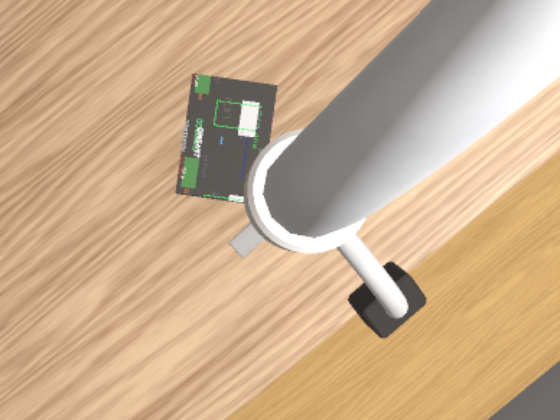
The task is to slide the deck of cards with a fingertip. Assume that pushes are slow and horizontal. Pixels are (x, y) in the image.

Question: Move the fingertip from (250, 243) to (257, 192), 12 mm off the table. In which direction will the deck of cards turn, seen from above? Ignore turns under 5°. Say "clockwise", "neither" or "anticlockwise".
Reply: anticlockwise
